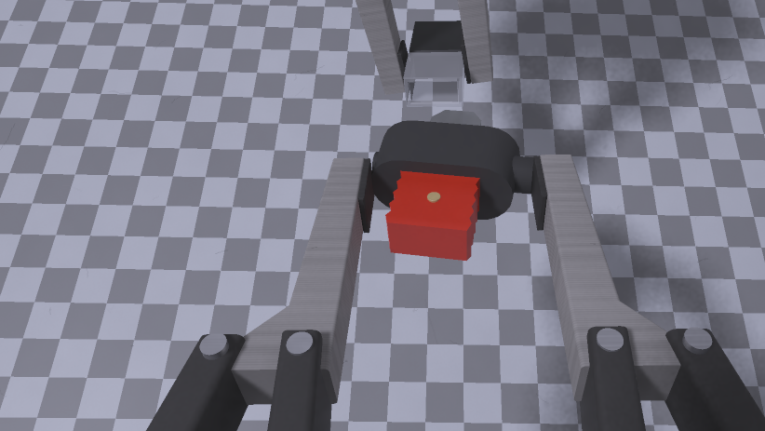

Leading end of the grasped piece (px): [459, 115]
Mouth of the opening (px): [433, 92]
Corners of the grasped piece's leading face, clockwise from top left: [445, 109], [473, 111], [473, 121], [445, 119]
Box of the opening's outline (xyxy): [409, 82, 457, 103]
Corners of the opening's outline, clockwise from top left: [409, 82], [456, 82], [457, 102], [411, 103]
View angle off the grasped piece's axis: 36 deg
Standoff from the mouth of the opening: 30 mm
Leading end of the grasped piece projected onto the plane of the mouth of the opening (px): [462, 64]
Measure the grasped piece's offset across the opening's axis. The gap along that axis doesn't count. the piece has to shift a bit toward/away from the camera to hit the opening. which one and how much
away, 12 mm
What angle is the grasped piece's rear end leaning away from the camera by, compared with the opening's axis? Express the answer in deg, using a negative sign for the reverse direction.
1
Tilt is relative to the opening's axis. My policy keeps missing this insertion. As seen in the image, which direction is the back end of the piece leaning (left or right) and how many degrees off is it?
Left, 6 degrees
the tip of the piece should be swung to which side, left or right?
left
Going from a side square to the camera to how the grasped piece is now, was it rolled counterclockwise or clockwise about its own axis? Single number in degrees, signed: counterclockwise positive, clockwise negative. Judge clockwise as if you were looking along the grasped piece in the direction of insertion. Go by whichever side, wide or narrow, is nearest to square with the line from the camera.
12
